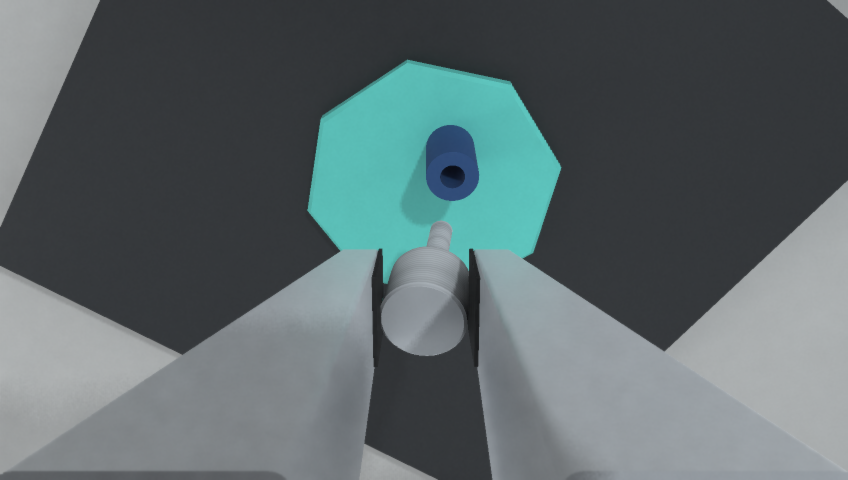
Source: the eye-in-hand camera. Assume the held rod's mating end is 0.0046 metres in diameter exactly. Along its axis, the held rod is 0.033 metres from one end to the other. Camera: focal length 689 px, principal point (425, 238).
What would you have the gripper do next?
Swing the held rod's rear end 7° right, pivoting on its leading end. Move the held rod 3.0 mm right and 9.2 mm toward the camera. Then push it straight in.
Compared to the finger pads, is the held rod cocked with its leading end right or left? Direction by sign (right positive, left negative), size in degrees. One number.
7
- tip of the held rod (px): (441, 230)
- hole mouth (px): (452, 176)
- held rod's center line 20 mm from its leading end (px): (430, 281)
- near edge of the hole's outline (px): (451, 165)
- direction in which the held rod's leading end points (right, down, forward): [0.12, -0.48, 0.87]
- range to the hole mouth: 14.6 cm
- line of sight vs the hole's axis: 24°
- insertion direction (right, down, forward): [0.00, -0.48, 0.88]
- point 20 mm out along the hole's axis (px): (456, 220)
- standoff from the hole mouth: 6.4 mm
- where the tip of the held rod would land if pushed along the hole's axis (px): (440, 216)
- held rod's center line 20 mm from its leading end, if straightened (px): (443, 281)
